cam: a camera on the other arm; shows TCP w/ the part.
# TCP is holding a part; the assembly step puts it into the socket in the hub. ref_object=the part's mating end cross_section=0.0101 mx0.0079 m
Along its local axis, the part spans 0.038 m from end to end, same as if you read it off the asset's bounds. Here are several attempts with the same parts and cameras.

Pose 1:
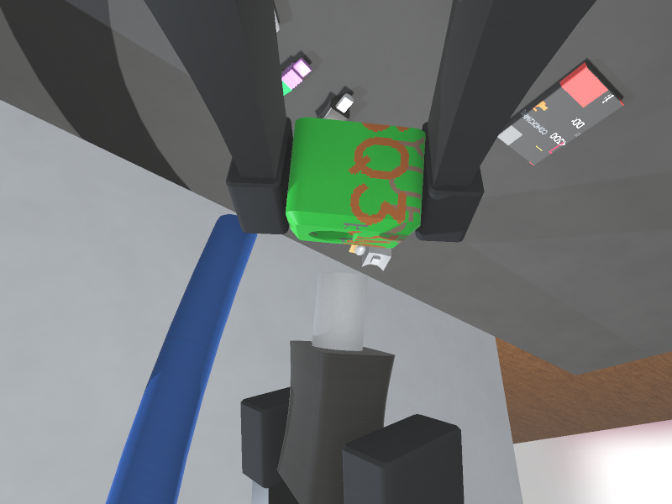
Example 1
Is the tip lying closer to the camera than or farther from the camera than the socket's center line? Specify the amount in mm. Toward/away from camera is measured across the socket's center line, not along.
3.5 mm closer

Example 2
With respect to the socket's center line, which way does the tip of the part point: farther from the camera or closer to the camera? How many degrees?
0°

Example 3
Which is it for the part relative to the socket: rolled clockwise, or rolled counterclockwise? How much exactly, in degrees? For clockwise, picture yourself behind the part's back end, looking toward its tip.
20° clockwise

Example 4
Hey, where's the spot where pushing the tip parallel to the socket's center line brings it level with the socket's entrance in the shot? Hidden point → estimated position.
(348,234)

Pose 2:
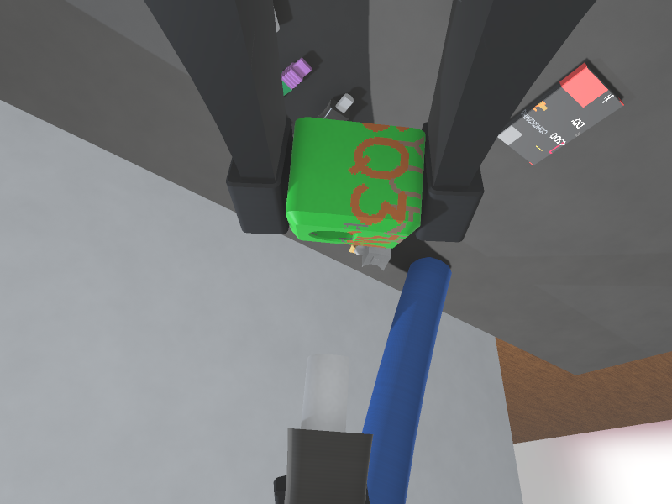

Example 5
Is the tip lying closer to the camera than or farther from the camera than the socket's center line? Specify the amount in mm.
3.9 mm farther

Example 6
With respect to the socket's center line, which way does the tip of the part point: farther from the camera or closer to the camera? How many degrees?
15° farther

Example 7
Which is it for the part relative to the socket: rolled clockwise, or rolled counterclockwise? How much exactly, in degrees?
5° clockwise

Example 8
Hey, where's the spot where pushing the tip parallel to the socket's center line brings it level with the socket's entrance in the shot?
(342,240)
